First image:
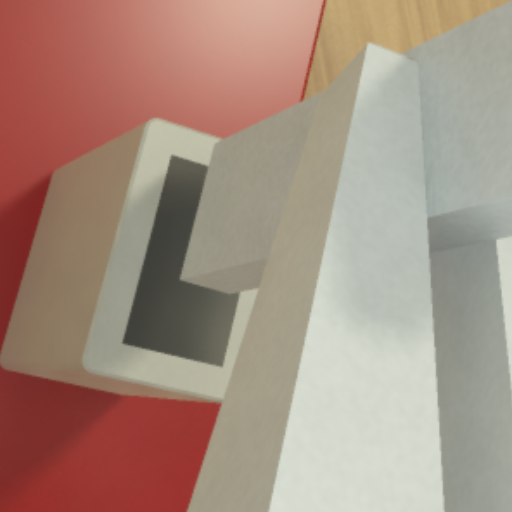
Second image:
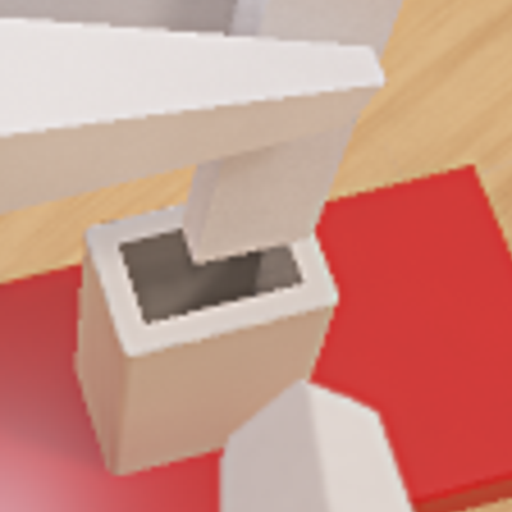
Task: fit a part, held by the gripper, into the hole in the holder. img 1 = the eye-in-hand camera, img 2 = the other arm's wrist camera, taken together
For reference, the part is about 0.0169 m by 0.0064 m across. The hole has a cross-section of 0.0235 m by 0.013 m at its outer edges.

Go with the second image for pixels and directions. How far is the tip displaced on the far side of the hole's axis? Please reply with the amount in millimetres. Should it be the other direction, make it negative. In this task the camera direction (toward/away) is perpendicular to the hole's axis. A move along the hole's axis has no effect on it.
2.7

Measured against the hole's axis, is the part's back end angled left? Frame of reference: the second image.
no

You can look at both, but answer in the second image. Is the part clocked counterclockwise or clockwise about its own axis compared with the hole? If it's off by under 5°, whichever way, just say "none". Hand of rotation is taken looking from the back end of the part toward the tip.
none
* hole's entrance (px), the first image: [196, 260]
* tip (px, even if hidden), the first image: [219, 218]
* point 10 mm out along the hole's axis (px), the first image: [225, 254]
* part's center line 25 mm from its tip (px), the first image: [309, 187]
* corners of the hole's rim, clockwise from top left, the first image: [171, 154], [265, 183], [222, 367], [121, 343]
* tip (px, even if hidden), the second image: [245, 233]
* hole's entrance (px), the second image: [210, 264]
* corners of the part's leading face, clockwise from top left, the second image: [188, 230], [291, 208], [301, 236], [198, 259]
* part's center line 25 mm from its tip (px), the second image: [273, 143]
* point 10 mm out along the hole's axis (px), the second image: [217, 231]
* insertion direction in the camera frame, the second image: [-0.02, 0.41, 0.91]
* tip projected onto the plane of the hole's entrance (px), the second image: [240, 253]
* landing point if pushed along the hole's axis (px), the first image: [202, 223]
